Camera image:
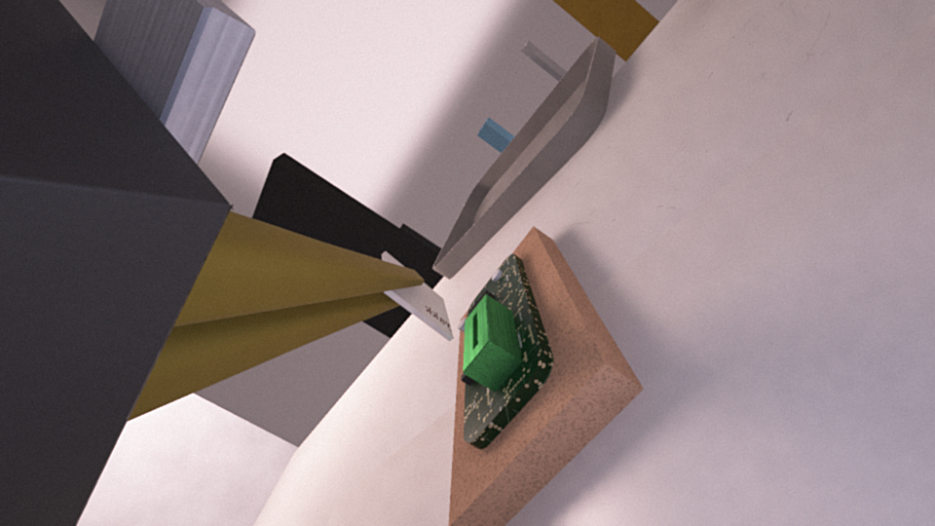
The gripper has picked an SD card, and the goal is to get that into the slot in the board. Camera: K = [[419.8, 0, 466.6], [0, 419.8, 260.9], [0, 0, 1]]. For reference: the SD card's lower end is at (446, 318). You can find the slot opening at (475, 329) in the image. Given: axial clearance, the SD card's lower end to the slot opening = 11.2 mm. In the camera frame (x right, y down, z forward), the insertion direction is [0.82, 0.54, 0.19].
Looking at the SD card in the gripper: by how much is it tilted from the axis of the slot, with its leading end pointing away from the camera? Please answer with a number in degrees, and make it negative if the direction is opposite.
21
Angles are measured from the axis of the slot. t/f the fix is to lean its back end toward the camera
false
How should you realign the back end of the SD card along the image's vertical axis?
Tilt it down
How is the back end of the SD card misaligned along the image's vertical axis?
Tilted up
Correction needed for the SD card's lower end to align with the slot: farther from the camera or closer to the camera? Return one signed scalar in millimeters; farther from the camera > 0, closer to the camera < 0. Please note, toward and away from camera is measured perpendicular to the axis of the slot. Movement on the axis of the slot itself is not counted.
-2
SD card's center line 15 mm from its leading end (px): (419, 297)
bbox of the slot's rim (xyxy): [472, 311, 478, 350]
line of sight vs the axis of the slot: 73°
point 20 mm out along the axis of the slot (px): (431, 301)
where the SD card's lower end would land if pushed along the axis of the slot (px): (470, 334)
